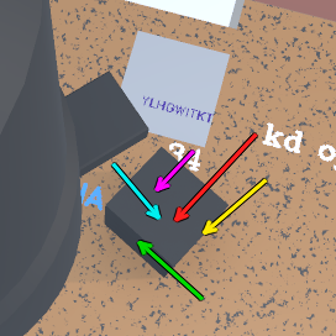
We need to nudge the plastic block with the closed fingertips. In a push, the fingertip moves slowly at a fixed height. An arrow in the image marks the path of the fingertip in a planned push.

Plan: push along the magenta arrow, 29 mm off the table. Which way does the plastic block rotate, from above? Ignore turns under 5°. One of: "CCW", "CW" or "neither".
CCW
